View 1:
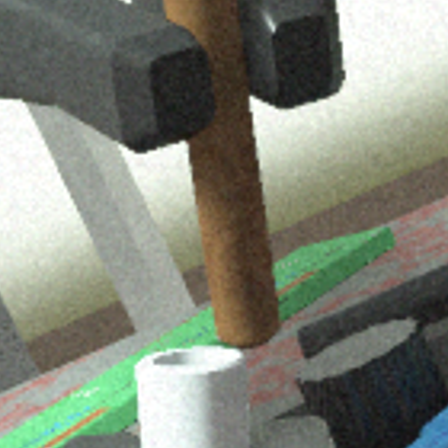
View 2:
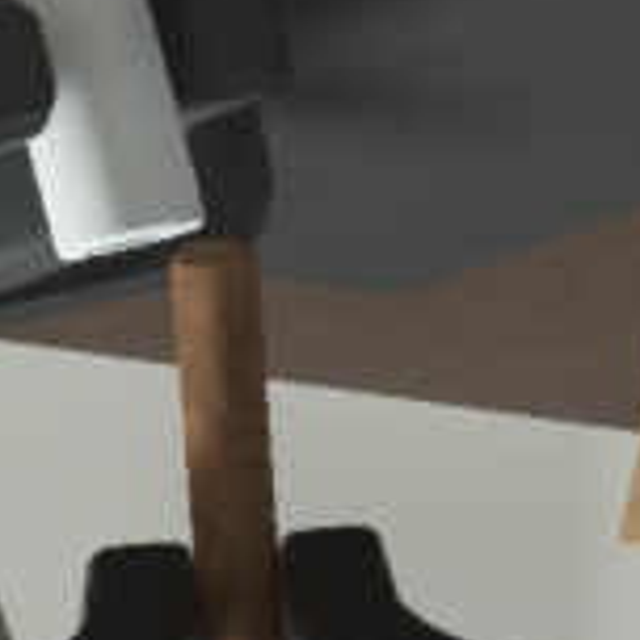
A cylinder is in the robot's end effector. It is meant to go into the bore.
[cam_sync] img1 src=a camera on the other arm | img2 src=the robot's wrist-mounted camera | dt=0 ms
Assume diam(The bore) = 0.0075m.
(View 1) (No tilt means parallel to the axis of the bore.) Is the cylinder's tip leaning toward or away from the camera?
It's leaning away from the camera.
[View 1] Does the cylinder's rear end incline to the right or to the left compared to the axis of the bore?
left
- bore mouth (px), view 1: (190, 358)
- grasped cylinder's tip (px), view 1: (250, 338)
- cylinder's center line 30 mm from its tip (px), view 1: (205, 36)
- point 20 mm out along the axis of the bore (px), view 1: (175, 148)
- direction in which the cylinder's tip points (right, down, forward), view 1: [0.08, 0.90, 0.43]
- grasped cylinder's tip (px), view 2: (213, 244)
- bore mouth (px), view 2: (134, 241)
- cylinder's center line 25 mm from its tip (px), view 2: (237, 579)
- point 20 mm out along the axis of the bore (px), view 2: (208, 517)
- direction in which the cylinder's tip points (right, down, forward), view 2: [-0.05, -0.98, -0.18]
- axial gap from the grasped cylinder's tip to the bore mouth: 1.4 mm
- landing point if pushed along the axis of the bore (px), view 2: (208, 224)
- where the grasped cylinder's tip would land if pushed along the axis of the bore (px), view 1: (251, 353)
